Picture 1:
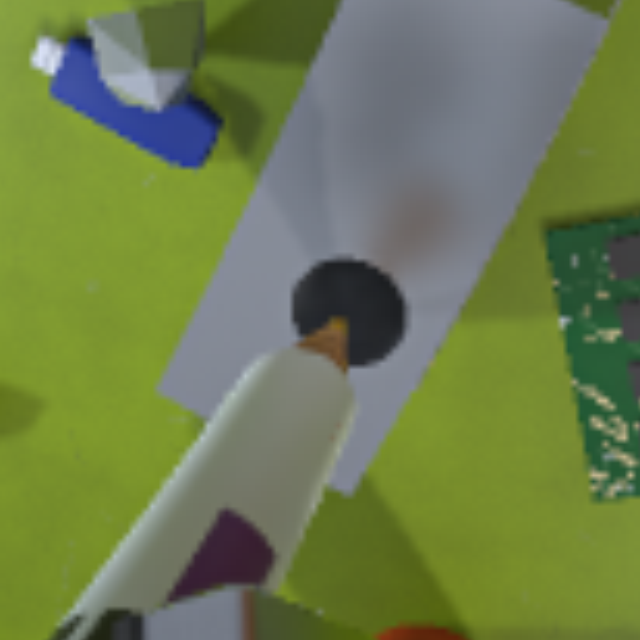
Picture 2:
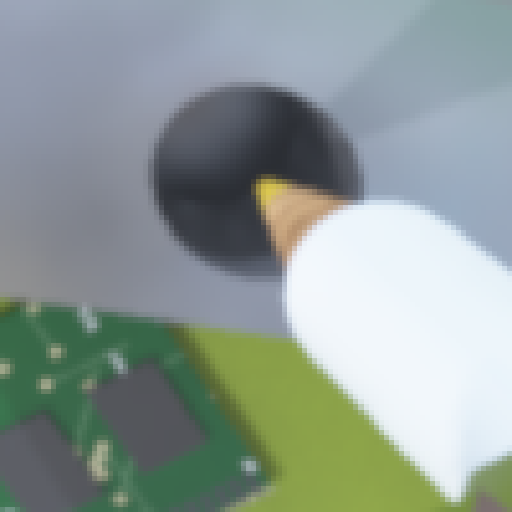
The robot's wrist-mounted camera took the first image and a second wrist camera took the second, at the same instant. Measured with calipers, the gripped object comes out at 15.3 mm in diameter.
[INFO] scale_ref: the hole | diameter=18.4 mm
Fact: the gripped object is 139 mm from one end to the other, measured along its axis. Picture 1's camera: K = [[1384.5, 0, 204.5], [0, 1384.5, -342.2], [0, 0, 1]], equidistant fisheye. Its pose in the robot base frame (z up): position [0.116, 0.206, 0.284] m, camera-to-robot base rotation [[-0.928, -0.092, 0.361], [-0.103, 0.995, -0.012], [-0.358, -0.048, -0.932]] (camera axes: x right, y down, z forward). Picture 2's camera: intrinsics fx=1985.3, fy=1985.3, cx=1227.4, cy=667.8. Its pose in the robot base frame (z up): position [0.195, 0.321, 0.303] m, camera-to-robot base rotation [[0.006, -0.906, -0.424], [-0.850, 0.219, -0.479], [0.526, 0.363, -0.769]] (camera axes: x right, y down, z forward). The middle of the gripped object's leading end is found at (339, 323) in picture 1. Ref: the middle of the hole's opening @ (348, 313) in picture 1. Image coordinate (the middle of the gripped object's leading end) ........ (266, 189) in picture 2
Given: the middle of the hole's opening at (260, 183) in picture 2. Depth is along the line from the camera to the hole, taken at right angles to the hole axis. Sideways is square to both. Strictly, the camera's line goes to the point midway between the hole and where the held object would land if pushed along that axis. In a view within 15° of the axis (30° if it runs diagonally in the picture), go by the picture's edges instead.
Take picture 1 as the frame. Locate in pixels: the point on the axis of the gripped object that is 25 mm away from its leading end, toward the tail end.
(308, 381)
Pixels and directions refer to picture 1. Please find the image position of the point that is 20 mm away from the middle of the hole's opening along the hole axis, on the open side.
(309, 367)
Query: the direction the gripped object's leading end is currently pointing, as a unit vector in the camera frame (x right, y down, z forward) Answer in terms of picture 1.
[0.26, 0.15, 0.96]
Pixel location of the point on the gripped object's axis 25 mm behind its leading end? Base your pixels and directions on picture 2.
(352, 265)
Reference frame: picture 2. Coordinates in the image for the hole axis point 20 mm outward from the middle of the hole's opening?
(294, 223)
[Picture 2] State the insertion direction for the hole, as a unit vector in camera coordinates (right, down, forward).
[-0.53, -0.36, 0.77]
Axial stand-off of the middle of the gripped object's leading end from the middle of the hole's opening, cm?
0.4 cm
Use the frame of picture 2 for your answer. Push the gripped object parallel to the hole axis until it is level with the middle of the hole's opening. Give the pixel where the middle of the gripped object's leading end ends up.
(259, 181)
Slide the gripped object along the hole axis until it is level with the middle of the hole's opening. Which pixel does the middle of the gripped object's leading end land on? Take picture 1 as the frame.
(347, 312)
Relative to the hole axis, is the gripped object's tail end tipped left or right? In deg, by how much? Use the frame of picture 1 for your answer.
right, 2 deg
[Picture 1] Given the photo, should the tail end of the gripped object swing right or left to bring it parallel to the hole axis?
left
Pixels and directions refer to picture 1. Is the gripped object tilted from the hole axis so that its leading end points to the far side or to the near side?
far side
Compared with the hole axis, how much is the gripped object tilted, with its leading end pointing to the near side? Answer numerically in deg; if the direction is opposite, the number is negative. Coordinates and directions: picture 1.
-8
